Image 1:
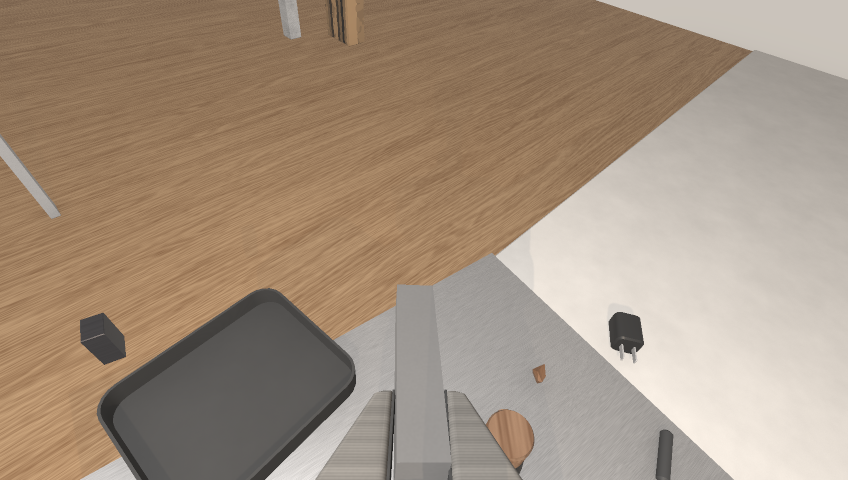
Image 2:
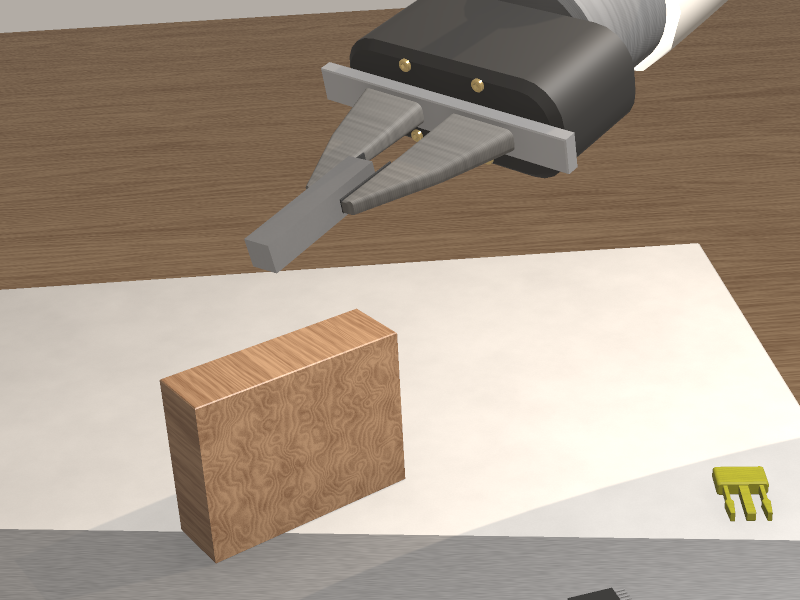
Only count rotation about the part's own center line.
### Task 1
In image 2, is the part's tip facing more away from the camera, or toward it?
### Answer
Toward
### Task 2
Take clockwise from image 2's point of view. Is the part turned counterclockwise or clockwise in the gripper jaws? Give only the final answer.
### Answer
Counterclockwise
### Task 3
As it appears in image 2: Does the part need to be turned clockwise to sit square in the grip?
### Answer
Yes
